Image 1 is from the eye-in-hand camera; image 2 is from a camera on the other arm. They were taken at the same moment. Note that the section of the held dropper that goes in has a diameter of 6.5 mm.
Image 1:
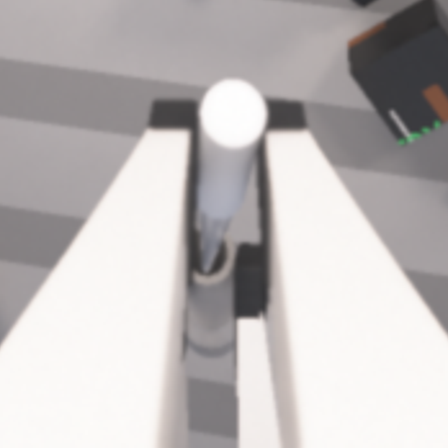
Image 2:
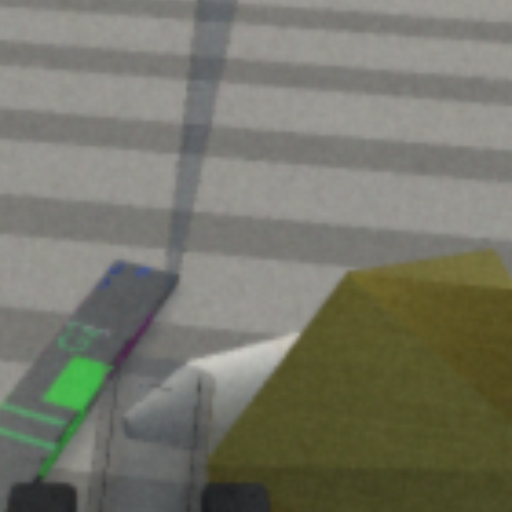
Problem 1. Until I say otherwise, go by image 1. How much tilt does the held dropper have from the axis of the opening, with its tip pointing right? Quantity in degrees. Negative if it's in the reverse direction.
-3.2

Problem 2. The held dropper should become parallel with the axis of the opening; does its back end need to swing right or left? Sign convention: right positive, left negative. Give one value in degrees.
-3.2

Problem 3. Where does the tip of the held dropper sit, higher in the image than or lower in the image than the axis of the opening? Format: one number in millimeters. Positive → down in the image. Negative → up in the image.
4

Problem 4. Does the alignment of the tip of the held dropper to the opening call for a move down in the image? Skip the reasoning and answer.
no

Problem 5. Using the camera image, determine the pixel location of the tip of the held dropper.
(205, 268)

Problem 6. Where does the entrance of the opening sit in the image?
(207, 251)

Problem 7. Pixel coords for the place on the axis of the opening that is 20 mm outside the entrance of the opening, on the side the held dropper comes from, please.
(205, 227)

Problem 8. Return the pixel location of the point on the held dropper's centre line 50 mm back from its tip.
(218, 199)

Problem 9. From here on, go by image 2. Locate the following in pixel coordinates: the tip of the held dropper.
(169, 289)

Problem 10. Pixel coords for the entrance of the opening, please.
(159, 373)

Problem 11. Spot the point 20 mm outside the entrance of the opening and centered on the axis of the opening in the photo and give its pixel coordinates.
(179, 188)

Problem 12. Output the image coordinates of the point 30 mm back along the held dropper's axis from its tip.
(211, 34)

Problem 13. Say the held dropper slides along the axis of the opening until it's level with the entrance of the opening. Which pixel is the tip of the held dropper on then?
(161, 362)

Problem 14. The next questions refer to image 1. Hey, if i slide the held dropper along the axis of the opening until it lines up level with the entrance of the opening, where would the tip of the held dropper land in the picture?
(206, 275)
